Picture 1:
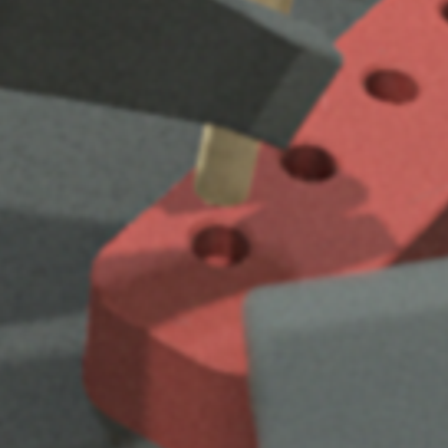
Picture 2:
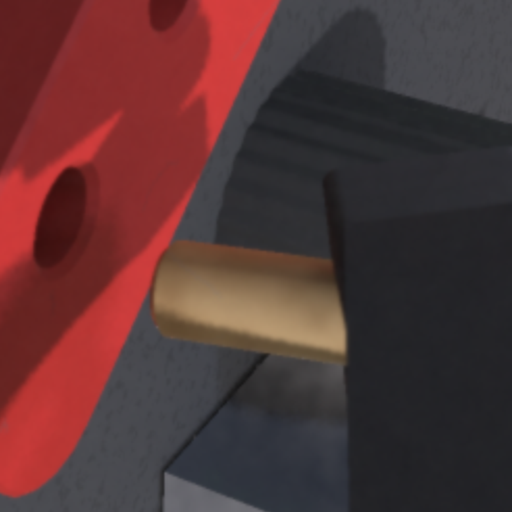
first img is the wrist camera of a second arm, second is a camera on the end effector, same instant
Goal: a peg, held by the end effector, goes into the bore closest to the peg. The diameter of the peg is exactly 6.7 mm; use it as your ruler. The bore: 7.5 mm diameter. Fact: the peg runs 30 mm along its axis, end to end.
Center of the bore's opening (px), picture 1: (222, 241)
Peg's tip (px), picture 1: (220, 194)
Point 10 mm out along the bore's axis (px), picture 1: (232, 178)
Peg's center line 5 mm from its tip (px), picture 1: (227, 157)
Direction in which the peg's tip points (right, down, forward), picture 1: [-0.10, 0.68, 0.72]
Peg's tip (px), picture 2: (166, 287)
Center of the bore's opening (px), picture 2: (67, 220)
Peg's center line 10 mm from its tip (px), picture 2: (305, 307)
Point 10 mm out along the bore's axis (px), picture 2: (191, 261)
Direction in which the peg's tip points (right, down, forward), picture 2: [-0.89, -0.10, 0.45]
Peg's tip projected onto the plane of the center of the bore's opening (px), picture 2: (53, 249)
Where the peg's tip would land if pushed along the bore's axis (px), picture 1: (211, 251)
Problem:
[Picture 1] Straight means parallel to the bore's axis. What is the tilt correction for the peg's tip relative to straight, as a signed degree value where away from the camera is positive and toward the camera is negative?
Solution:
+9°
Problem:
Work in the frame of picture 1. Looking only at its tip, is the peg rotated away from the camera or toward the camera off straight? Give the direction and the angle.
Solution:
Toward the camera, 9°
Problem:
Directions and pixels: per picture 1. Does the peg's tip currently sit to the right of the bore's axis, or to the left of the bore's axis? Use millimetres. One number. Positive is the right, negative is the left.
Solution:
-1.1
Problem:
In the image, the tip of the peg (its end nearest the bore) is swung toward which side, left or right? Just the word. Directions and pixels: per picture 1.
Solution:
left
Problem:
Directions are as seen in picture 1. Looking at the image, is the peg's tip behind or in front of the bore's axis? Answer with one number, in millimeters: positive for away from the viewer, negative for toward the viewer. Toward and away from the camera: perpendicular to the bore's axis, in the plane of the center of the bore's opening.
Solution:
-2.0
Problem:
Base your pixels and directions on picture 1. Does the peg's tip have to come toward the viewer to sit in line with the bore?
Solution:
No
